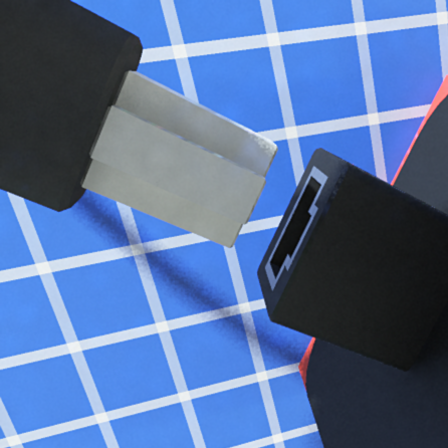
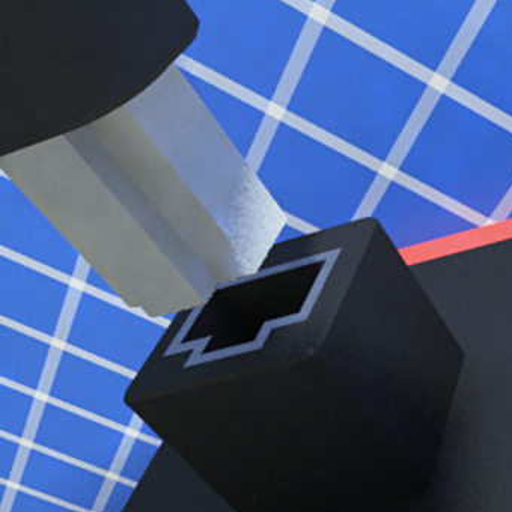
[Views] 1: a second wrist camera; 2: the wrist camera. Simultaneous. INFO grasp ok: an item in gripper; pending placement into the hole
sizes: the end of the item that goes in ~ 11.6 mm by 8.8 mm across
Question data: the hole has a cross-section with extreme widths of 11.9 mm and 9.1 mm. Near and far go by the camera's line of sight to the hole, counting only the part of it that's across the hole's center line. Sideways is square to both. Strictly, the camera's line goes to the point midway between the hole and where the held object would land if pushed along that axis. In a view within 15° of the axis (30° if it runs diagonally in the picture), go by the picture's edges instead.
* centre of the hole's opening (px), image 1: [294, 226]
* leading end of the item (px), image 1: [253, 193]
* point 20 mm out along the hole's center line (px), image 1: [117, 145]
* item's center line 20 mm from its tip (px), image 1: [51, 100]
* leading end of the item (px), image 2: [211, 264]
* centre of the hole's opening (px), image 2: [254, 301]
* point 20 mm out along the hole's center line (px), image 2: [90, 99]
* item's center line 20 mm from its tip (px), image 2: [20, 32]
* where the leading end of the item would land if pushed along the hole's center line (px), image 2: [258, 321]
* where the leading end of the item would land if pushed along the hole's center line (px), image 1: [305, 217]
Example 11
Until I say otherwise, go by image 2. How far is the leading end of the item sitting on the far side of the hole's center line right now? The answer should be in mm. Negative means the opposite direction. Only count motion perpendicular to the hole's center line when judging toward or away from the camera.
-3.5
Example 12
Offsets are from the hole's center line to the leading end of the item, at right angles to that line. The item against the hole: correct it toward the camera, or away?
away
